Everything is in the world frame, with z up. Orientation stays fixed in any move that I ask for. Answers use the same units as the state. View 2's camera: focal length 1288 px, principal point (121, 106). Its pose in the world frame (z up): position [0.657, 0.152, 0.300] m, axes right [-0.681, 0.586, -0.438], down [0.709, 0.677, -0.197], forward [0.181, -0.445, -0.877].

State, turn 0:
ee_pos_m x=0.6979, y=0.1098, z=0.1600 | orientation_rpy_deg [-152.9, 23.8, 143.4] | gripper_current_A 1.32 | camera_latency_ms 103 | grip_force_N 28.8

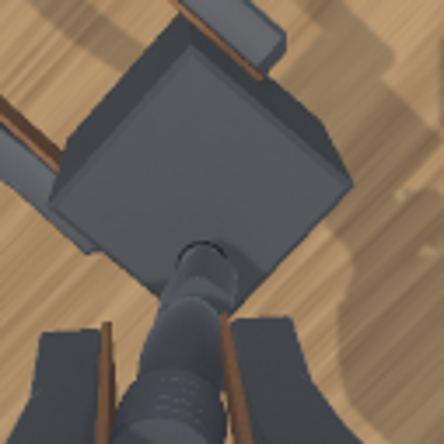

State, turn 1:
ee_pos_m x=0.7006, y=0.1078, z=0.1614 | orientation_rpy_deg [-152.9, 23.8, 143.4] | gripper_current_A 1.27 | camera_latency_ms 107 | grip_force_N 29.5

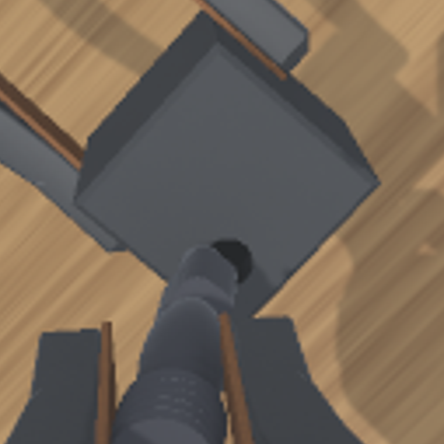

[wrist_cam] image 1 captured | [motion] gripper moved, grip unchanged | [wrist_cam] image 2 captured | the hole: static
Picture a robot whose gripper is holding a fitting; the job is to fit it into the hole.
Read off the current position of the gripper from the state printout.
x=0.7006, y=0.1078, z=0.1614
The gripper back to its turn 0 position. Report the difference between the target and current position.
x=-0.0027, y=0.0020, z=-0.0014
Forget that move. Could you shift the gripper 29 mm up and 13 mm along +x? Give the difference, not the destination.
x=0.0130, y=0.0000, z=0.0290
